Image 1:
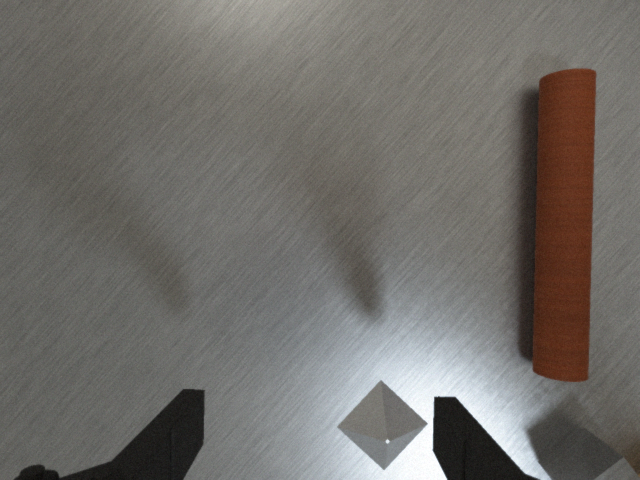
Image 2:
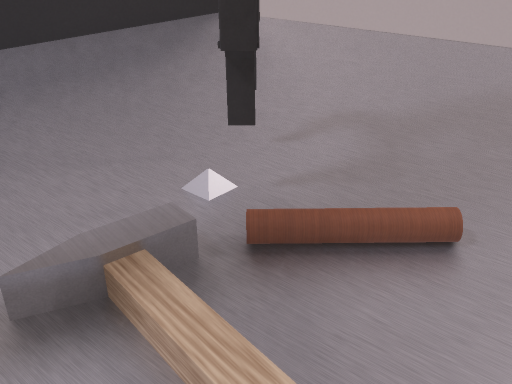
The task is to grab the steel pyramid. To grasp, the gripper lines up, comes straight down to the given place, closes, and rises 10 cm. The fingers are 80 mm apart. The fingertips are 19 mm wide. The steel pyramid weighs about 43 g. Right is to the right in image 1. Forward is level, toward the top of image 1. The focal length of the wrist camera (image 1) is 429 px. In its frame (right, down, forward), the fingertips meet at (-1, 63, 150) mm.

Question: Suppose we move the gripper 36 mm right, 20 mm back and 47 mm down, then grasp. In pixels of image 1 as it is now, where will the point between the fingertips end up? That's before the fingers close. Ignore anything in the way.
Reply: (398, 418)

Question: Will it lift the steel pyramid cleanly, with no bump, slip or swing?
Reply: No.

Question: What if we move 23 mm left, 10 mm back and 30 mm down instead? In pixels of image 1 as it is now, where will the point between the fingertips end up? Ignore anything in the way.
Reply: (265, 411)

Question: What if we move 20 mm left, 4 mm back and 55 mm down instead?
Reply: (278, 377)
